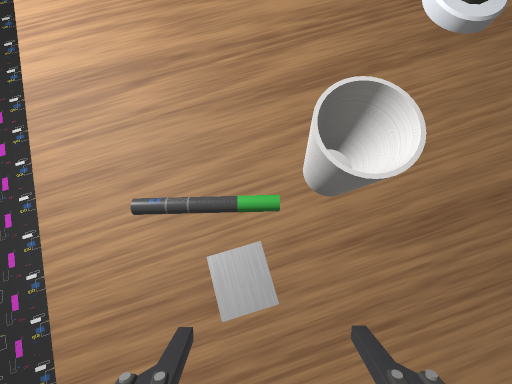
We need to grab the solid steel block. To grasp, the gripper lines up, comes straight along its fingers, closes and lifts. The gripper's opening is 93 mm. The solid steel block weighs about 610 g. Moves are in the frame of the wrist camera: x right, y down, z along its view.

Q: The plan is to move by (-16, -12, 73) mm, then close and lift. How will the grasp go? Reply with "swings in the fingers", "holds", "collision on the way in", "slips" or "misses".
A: holds
